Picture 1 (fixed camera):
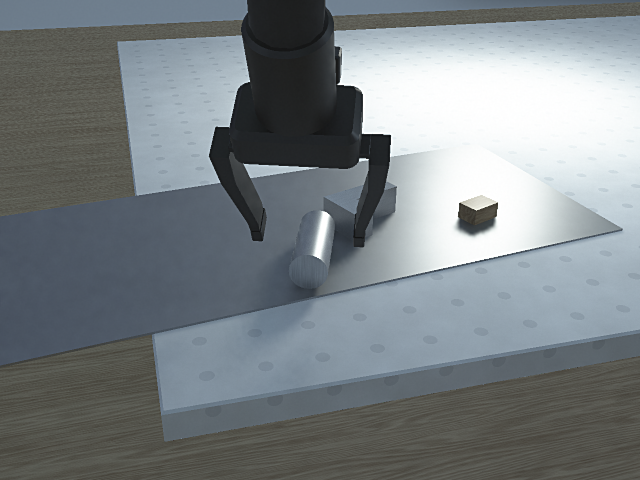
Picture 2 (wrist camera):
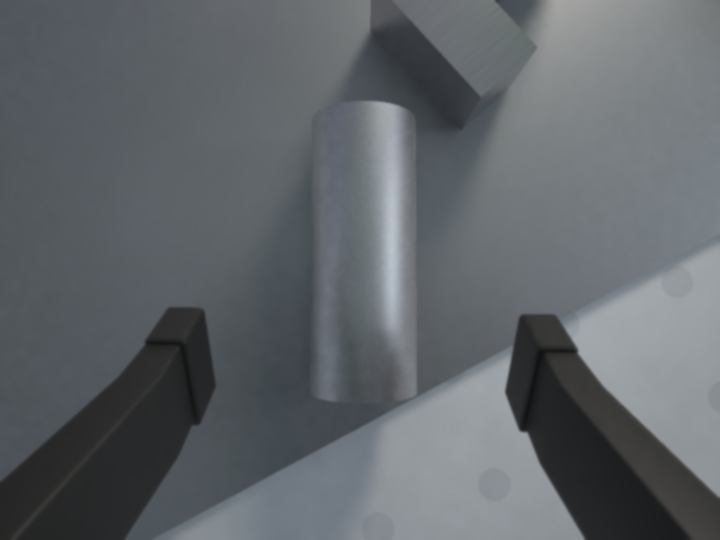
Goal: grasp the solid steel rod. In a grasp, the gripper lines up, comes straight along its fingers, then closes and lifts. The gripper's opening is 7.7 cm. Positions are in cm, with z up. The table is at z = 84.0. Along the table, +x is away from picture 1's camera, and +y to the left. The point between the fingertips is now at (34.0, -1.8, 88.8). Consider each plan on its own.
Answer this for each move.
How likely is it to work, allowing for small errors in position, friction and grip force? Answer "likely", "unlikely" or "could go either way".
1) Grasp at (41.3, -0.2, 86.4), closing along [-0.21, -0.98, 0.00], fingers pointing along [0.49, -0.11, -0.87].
unlikely
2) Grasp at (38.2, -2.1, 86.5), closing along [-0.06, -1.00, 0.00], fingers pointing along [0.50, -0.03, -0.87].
could go either way
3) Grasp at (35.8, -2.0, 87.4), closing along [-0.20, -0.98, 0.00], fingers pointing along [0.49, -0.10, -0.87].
unlikely
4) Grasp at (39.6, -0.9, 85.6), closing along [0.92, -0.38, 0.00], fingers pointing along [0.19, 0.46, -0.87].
unlikely
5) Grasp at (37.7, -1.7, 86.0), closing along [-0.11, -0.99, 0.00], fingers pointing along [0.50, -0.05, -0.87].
likely
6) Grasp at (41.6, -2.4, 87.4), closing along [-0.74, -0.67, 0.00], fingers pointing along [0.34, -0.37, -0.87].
unlikely
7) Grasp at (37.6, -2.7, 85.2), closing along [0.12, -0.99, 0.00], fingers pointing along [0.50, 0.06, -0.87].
likely
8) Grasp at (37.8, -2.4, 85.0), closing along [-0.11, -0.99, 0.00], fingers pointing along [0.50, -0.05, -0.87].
likely
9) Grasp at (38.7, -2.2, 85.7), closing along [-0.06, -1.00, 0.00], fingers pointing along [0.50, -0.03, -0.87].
likely
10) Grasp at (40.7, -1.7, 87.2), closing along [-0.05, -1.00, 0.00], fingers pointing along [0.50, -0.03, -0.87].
unlikely
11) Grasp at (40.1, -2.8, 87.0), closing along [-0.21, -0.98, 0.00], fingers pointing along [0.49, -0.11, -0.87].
unlikely
